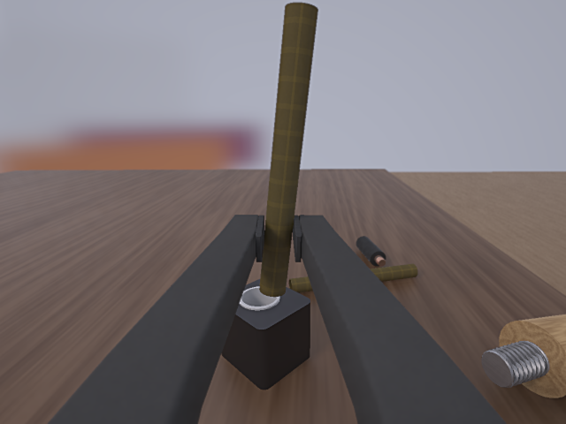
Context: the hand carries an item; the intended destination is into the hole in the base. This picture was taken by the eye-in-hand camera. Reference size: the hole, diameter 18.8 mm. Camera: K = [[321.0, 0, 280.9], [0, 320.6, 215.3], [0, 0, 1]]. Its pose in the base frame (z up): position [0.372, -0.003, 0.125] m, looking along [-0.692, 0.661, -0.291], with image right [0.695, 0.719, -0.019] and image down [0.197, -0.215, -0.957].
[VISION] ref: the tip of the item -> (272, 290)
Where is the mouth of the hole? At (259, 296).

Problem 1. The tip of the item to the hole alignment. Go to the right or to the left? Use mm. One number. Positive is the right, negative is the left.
-6.2
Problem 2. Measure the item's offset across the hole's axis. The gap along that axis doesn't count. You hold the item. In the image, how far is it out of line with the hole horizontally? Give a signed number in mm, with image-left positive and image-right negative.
-6.2 mm
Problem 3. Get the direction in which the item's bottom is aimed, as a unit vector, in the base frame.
[-0.07, -0.10, -0.99]
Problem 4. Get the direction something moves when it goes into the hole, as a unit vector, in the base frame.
[0.00, 0.00, -1.00]
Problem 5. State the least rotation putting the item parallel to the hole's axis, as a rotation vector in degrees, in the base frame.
[6, -4, 0]
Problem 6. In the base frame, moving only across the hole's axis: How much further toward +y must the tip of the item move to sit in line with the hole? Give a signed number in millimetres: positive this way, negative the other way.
16.3
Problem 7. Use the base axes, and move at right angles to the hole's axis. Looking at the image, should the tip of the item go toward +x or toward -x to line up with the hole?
-x
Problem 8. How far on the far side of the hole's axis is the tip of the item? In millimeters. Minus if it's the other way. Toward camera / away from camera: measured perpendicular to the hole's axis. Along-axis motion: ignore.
-32.6
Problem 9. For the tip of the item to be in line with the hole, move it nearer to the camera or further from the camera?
further
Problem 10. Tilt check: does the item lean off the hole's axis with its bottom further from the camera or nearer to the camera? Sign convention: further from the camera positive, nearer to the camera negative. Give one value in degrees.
-0.4
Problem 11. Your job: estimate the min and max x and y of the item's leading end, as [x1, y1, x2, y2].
[259, 283, 285, 297]
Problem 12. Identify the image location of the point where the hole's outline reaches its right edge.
(277, 295)
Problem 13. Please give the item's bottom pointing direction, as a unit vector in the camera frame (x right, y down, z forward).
[-0.10, 0.96, 0.27]
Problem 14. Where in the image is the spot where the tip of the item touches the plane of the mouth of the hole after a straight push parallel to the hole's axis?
(273, 335)
